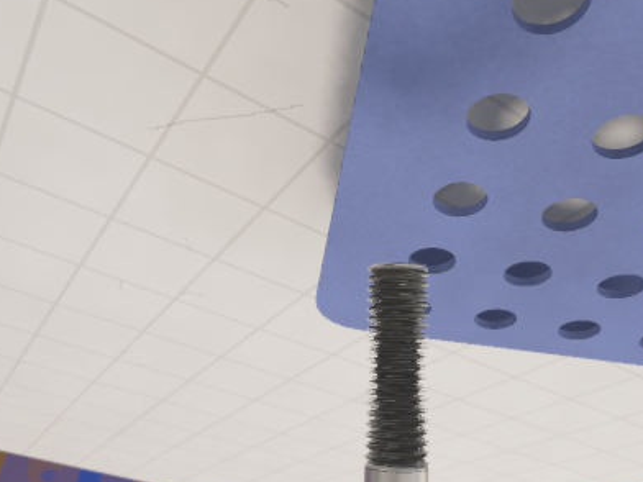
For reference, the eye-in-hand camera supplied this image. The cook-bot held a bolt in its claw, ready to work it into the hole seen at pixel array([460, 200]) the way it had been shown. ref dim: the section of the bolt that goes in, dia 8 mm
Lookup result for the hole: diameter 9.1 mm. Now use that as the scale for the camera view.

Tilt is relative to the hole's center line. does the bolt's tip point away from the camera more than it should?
no
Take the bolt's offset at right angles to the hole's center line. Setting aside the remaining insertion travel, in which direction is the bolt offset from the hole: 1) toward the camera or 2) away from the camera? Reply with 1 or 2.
1
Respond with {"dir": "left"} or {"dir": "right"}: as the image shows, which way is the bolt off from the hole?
{"dir": "left"}
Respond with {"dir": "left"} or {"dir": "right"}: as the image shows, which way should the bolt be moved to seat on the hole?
{"dir": "right"}
